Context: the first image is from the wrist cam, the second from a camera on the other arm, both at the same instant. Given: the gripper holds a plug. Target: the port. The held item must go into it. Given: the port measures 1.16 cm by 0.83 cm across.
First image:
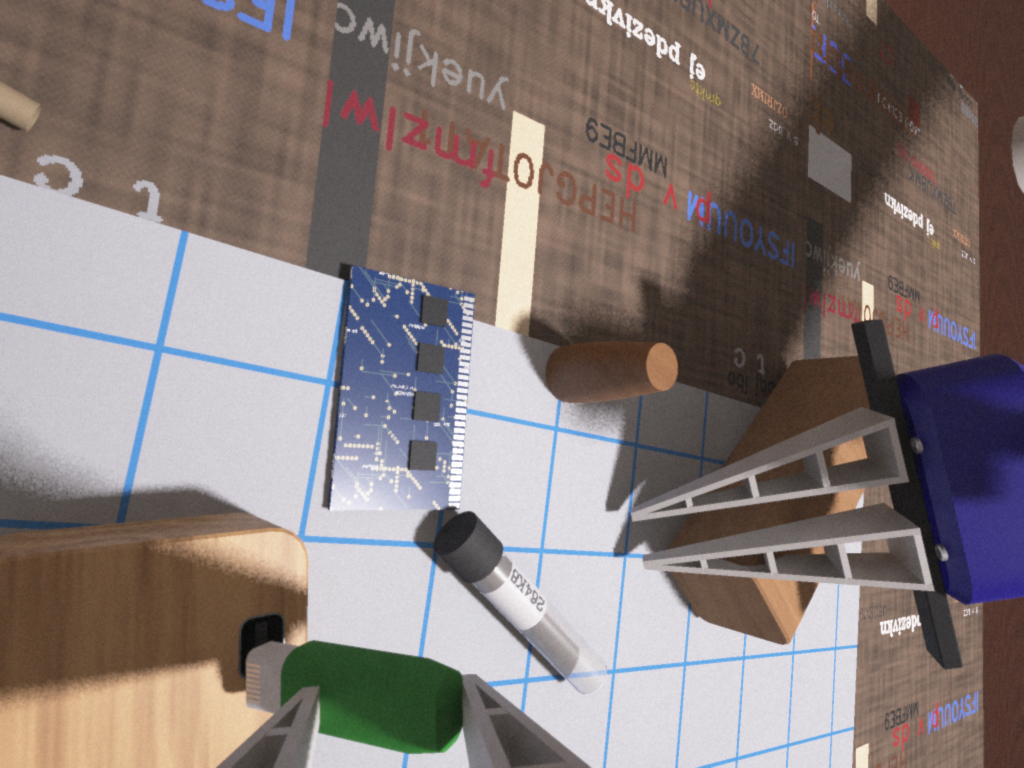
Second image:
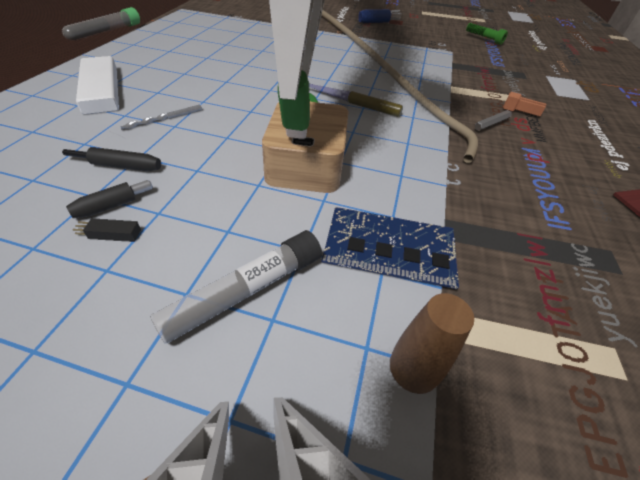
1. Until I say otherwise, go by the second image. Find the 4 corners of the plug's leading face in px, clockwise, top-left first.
[287, 124], [307, 126], [305, 139], [285, 136]
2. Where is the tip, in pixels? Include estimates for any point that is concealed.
[296, 131]
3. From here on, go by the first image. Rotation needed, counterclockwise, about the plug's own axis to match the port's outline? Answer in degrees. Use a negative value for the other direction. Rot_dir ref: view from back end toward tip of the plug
0
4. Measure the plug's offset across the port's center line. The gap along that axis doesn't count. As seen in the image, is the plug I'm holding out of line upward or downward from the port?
downward
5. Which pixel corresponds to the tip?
[260, 673]
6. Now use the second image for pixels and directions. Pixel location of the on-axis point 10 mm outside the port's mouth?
[303, 124]
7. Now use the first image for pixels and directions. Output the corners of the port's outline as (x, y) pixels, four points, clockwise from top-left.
[241, 620], [283, 612], [282, 669], [240, 679]
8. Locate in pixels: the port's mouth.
[262, 645]
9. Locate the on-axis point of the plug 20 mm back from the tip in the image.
[342, 689]
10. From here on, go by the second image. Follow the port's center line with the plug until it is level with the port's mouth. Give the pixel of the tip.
[296, 138]
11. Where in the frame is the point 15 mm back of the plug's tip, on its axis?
[295, 115]
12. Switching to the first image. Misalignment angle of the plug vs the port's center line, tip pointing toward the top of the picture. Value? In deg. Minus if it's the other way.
-1
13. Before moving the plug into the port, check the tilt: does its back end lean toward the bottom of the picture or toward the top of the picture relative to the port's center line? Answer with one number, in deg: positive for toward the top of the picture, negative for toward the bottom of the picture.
1
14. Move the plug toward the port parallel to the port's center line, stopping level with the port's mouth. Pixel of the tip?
[254, 666]
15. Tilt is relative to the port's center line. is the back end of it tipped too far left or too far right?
right
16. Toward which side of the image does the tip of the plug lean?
Left
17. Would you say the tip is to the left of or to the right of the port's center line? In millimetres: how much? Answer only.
1.5 mm left
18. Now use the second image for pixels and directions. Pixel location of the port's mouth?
[303, 141]
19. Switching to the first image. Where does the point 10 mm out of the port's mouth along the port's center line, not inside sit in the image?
[277, 660]
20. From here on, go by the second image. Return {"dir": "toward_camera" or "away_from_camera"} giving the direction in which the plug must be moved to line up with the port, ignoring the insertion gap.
{"dir": "toward_camera"}
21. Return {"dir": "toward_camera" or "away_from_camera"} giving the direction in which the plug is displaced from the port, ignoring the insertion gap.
{"dir": "away_from_camera"}
